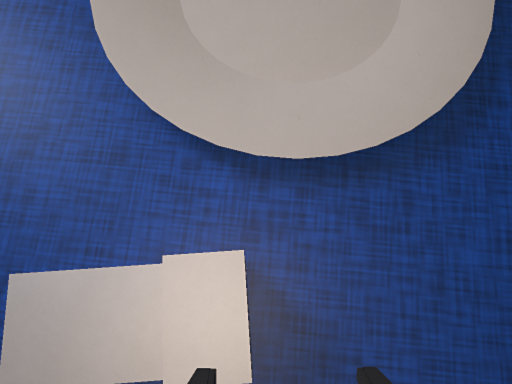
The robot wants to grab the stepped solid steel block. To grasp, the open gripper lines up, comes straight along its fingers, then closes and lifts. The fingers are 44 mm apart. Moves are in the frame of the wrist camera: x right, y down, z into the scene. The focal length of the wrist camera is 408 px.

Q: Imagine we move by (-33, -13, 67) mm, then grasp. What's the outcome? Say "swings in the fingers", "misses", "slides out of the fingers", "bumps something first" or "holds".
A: holds

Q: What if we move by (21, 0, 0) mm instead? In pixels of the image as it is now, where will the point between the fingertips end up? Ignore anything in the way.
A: (354, 374)

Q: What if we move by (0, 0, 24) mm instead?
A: (281, 345)

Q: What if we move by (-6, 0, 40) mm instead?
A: (263, 331)

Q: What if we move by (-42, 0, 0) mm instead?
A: (152, 373)

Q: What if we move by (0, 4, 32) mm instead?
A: (280, 347)

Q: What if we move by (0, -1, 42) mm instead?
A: (279, 327)

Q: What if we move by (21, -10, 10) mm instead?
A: (344, 331)
